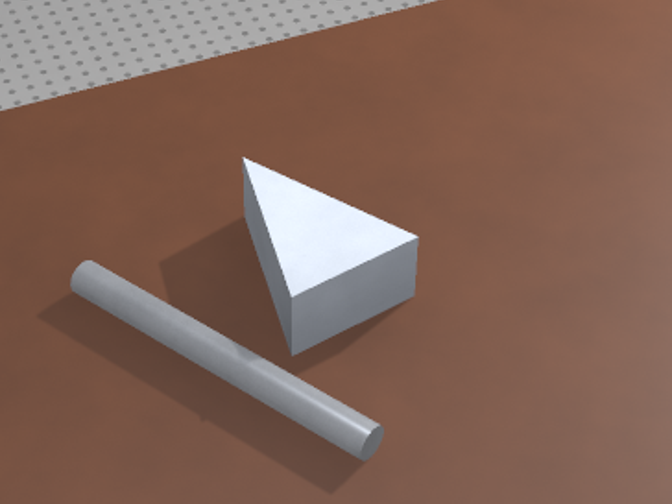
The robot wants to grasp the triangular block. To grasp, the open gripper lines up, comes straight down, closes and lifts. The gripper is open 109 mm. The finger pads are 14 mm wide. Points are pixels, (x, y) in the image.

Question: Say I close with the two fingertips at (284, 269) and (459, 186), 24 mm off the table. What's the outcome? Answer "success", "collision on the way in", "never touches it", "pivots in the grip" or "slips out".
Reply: collision on the way in
